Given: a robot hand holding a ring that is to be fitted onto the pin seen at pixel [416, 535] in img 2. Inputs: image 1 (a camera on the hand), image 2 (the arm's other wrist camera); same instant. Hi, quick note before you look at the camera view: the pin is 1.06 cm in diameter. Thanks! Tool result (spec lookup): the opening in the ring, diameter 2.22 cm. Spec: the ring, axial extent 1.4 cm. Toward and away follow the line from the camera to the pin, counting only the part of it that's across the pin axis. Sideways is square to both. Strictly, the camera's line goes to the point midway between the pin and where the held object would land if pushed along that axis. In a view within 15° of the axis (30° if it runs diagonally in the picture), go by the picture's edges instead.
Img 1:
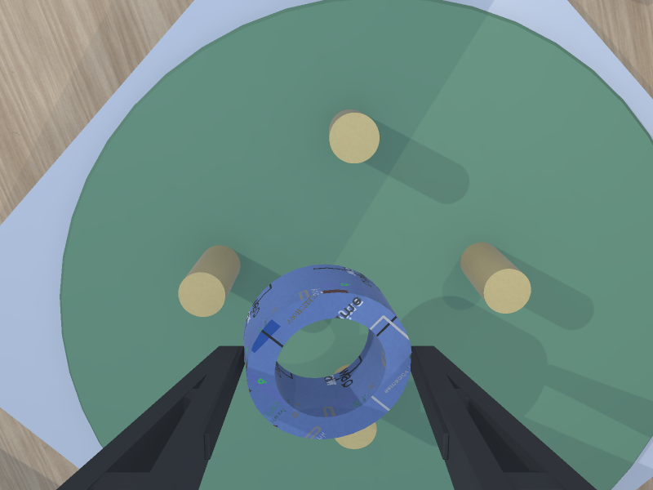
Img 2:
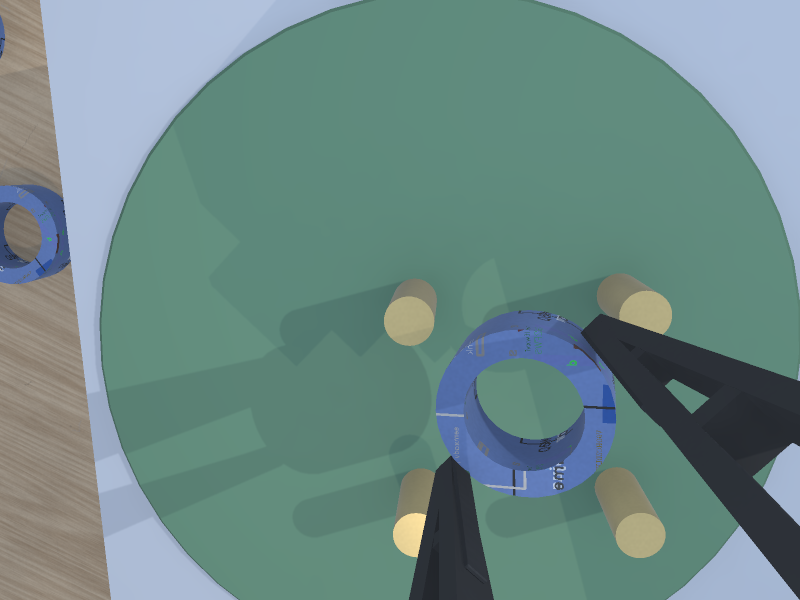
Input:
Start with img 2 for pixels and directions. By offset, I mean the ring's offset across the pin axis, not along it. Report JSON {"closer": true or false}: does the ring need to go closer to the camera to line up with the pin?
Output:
{"closer": false}

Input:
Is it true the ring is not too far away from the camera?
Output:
Yes

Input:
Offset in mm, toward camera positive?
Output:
34.2 mm

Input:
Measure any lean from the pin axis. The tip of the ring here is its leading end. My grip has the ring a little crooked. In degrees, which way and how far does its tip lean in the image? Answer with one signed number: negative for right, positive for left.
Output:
-11.4°

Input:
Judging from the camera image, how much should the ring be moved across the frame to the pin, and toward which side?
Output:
25.7 mm toward the left

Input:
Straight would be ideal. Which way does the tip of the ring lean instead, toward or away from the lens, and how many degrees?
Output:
Toward the lens, 2.6°

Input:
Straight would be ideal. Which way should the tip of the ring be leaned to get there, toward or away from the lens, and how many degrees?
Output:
Away from the lens, 2.6°

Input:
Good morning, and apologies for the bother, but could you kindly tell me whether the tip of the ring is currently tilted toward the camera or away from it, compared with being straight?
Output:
Toward
